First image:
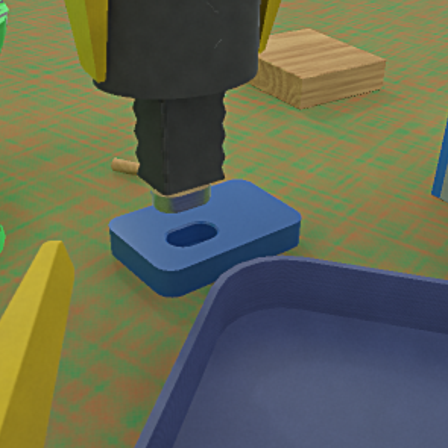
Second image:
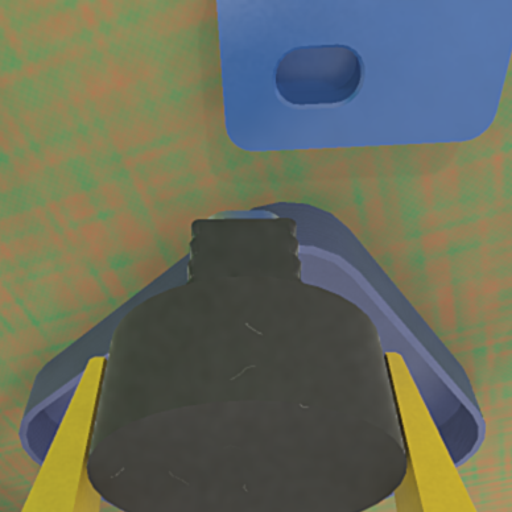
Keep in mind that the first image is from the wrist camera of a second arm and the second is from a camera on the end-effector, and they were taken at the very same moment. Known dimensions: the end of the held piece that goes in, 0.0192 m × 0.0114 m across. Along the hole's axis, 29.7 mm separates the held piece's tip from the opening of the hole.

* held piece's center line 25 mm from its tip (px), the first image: (180,126)
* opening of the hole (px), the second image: (318,78)

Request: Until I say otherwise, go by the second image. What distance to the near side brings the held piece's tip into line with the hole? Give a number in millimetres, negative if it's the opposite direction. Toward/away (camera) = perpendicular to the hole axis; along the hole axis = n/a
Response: 19.5
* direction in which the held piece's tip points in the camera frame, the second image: [-0.01, -0.73, 0.69]
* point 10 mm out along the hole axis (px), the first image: (191,210)
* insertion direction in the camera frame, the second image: [-0.01, -0.73, 0.69]
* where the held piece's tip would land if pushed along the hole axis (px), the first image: (183,278)
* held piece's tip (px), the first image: (181,201)
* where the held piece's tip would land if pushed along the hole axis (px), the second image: (242,170)

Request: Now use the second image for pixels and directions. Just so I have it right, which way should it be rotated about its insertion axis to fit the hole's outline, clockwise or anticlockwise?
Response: Anticlockwise

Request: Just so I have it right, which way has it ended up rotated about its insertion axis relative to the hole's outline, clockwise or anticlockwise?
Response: Clockwise

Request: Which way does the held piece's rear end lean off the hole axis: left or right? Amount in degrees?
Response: 0.0°
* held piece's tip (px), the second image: (243,232)
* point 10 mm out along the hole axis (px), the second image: (322,94)

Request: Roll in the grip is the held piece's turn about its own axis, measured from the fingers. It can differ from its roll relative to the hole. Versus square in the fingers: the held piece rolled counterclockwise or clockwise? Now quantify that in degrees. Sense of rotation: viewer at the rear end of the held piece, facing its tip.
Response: 0.0°
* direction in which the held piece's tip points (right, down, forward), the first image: [-0.08, 0.81, 0.58]
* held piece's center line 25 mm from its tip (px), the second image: (244,300)

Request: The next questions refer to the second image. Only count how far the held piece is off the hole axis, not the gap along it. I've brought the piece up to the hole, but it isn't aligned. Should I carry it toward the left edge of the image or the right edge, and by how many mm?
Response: The right edge, 20.9 mm

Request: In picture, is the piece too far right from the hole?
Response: No
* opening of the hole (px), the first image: (192,233)
